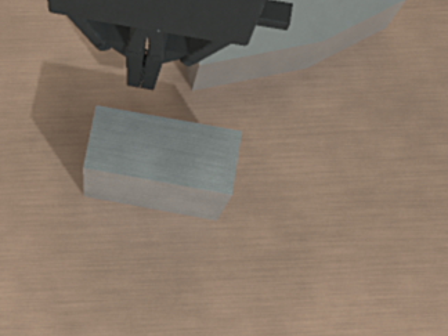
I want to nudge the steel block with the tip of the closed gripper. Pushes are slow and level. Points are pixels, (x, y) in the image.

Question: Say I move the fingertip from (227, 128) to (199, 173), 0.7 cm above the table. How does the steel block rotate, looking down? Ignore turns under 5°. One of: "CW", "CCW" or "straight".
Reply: CW
